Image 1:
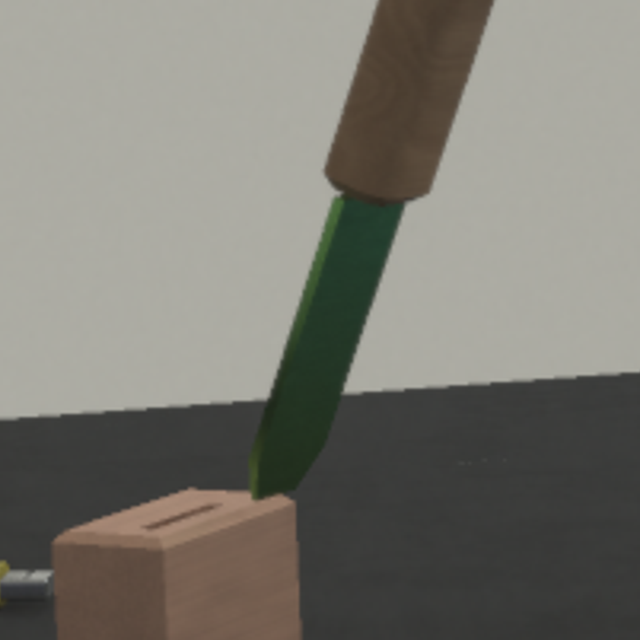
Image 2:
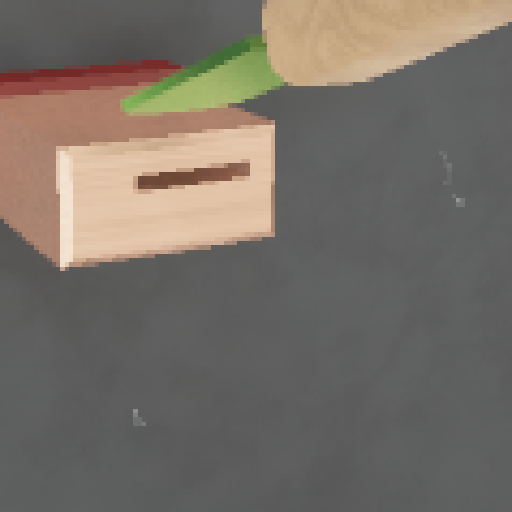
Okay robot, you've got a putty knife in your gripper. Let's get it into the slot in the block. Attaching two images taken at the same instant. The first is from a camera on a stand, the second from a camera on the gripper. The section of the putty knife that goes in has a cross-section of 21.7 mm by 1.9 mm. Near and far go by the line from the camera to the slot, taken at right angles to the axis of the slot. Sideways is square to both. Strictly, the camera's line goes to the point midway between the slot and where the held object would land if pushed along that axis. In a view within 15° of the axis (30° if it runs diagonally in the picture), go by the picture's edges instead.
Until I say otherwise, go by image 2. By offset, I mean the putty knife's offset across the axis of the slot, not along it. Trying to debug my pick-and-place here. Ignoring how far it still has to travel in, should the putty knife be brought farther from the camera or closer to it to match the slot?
Farther
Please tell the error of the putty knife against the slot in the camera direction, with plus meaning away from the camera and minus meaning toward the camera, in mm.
-13 mm
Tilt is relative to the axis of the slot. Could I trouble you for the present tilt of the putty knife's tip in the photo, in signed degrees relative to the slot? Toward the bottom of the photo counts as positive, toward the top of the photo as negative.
+18°
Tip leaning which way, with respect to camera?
Away from the camera.
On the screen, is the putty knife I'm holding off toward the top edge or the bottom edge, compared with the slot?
top
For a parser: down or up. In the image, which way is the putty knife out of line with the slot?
up
